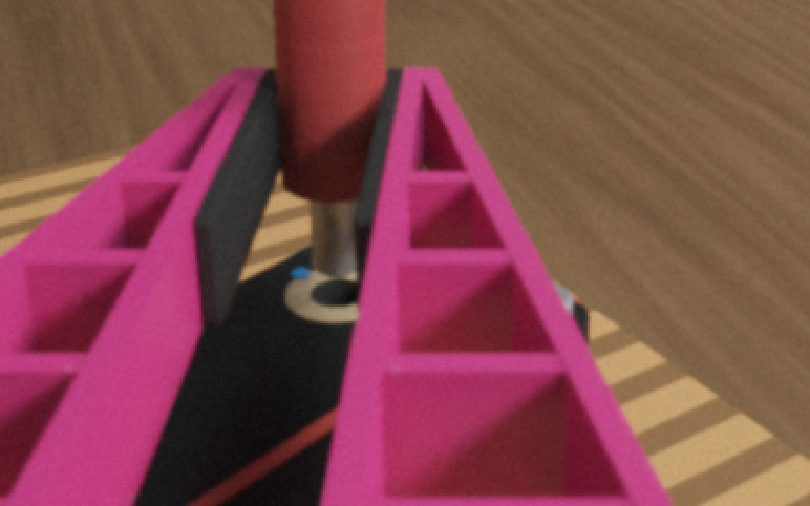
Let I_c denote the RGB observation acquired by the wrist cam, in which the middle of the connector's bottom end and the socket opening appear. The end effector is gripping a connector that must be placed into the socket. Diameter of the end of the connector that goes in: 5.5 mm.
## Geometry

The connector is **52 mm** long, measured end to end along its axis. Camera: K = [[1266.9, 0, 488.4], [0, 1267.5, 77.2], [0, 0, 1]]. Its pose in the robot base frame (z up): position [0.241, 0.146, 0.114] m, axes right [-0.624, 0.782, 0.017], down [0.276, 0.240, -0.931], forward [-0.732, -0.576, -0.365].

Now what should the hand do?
It's lined up and straight, so push it straight in.

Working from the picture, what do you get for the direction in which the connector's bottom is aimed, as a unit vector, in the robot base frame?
[0.00, 0.00, -1.00]

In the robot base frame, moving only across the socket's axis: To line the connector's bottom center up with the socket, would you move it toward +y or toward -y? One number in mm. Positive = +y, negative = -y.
+0.1

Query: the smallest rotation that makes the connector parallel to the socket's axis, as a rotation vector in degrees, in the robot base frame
[0, 0, 0]

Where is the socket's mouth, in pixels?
(338, 293)

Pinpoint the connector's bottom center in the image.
(337, 269)

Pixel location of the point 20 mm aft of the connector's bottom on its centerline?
(332, 101)

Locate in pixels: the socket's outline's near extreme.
(339, 308)

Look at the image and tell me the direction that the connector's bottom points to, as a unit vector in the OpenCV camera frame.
[-0.02, 0.93, 0.37]

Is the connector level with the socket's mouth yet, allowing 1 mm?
No

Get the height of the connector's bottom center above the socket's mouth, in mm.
3.0 mm

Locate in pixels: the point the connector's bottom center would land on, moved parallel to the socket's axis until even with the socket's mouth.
(338, 293)
